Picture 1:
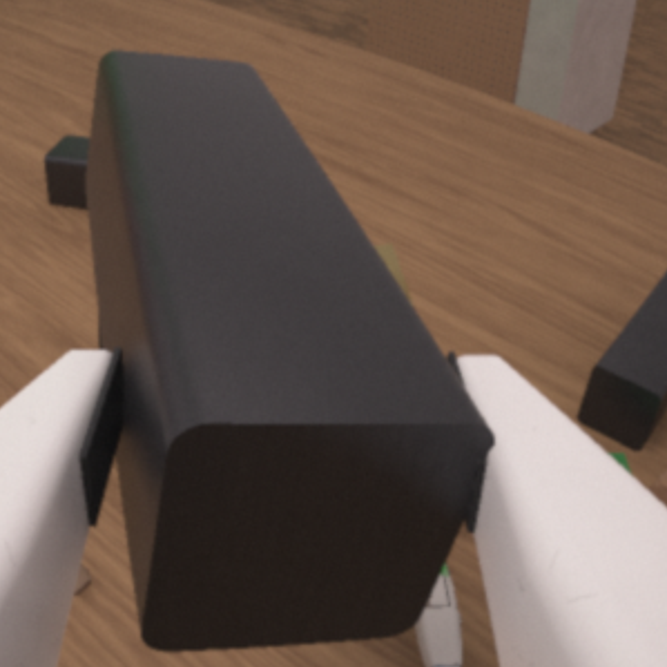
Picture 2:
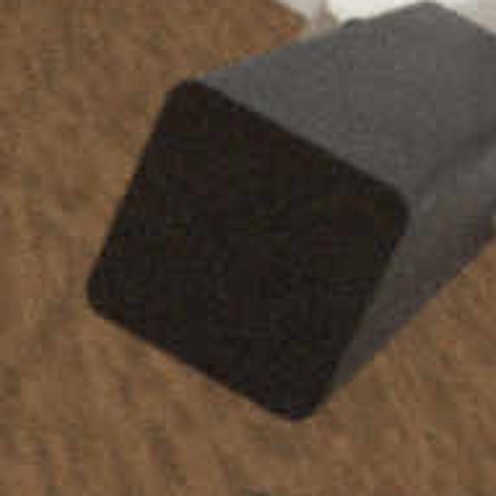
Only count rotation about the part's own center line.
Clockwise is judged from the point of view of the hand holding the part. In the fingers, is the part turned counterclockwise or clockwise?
clockwise
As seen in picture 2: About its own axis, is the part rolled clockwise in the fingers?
no
